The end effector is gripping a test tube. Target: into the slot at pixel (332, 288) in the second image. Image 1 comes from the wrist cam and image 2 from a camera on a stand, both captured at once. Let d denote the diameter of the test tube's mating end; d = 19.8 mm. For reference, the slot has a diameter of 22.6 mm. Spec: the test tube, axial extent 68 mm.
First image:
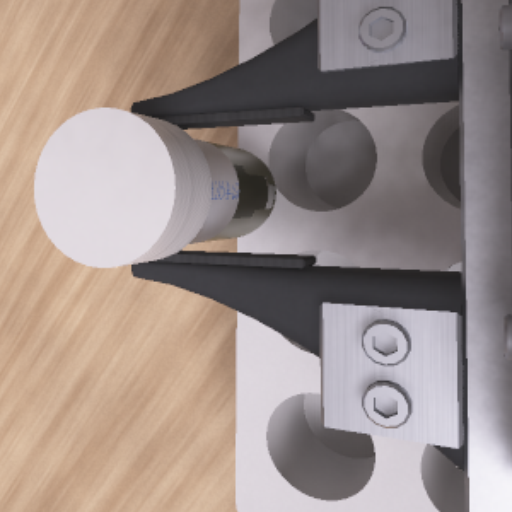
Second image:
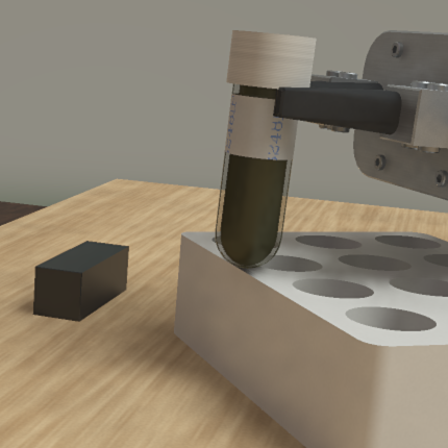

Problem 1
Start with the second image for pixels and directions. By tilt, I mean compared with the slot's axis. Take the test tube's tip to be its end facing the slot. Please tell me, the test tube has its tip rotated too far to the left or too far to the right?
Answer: Too far to the left.
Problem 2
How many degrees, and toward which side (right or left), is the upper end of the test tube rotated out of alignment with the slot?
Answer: 2° to the right
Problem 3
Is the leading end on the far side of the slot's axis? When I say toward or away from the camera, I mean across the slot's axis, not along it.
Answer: yes
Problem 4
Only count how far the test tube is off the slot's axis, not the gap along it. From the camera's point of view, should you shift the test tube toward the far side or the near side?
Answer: The near side
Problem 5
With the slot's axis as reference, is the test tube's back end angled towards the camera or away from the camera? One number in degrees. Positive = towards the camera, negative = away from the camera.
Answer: -1
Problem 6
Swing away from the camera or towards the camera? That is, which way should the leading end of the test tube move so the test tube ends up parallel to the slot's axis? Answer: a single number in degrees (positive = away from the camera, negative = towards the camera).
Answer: 1
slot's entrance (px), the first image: (319, 302)
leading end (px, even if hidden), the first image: (242, 193)
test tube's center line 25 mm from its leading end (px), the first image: (203, 191)
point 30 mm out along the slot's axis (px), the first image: (276, 321)
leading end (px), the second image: (244, 267)
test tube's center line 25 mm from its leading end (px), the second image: (254, 183)
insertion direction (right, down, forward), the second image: [-0.06, 0.97, 0.22]
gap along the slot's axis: 1 mm
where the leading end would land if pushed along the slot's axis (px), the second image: (244, 269)
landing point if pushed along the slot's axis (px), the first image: (243, 193)
